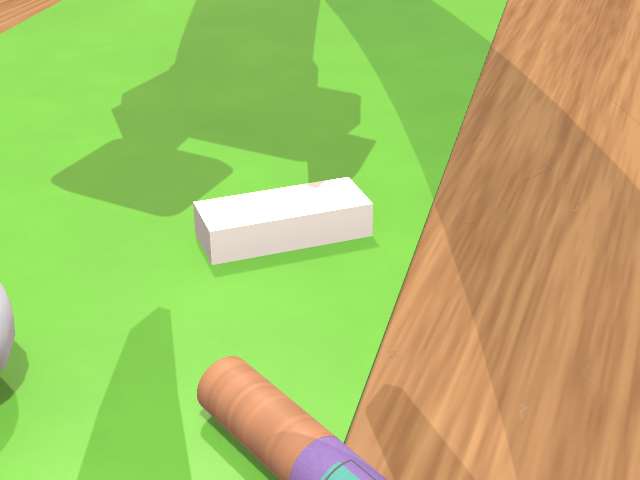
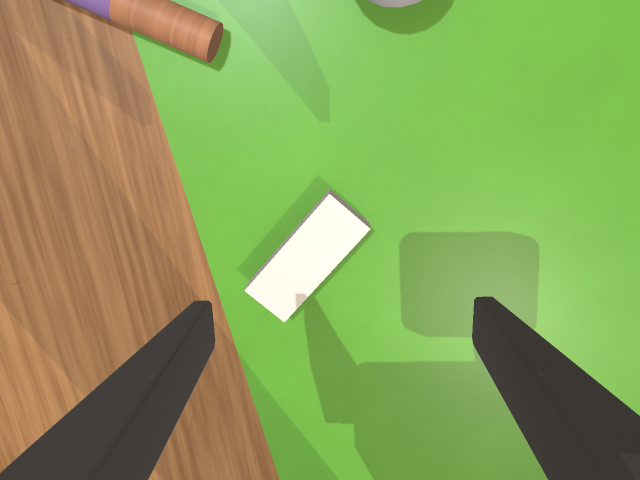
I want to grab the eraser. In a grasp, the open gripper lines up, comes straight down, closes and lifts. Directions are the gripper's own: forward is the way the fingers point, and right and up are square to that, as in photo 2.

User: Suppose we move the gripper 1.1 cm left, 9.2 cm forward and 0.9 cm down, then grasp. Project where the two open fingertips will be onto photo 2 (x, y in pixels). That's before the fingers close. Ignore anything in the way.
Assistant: (241, 252) and (392, 250)

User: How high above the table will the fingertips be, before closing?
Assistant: 0.8 cm

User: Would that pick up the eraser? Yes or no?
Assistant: Yes

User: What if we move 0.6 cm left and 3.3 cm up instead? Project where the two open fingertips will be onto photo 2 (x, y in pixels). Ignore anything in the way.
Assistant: (175, 199) and (453, 193)

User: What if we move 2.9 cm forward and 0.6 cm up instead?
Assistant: (234, 264) and (449, 260)
